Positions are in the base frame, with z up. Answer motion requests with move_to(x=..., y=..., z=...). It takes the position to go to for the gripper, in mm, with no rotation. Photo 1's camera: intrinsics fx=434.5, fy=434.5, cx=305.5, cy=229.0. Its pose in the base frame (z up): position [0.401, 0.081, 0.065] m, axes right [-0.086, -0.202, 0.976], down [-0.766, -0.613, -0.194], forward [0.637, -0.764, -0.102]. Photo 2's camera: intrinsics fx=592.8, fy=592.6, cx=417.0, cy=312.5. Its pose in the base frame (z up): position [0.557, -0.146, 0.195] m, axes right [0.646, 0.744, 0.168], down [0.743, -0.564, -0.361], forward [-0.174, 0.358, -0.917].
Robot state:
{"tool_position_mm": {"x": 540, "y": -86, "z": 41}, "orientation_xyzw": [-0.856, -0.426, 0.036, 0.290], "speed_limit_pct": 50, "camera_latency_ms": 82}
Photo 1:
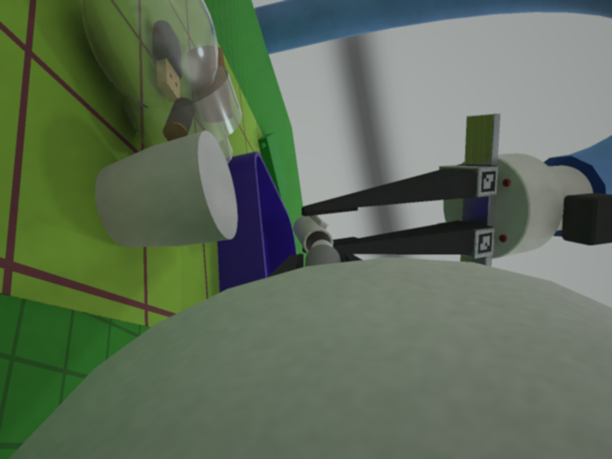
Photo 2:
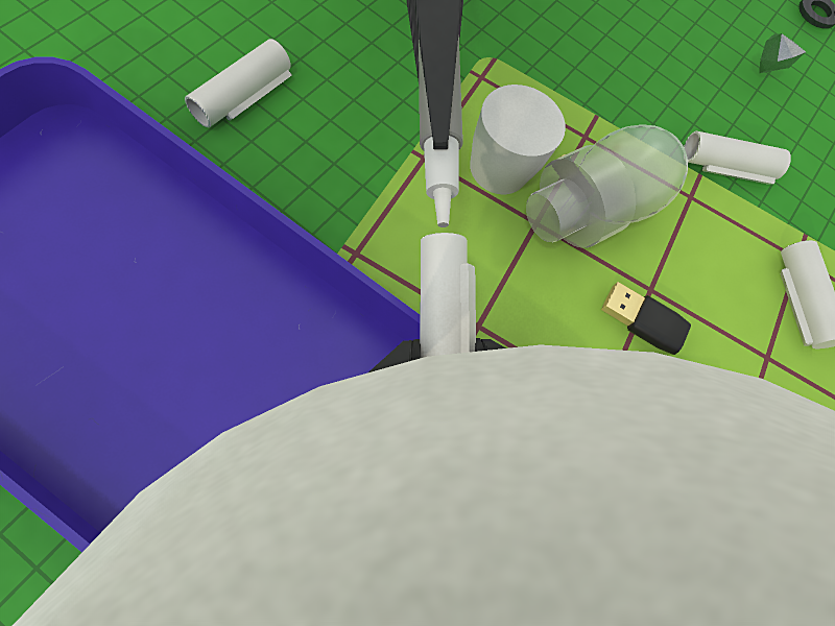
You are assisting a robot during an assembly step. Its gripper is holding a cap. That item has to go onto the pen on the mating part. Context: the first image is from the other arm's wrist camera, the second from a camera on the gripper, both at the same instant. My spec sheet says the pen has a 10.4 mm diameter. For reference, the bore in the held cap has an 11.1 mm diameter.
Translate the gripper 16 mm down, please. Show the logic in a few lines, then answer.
Now at {"x": 540, "y": -86, "z": 41}
Move by {"x": 0, "y": 0, "z": -16}
x: 540 + 0 = 540
y: -86 + 0 = -86
z: 41 - 16 = 25
=> move_to(x=540, y=-86, z=25)
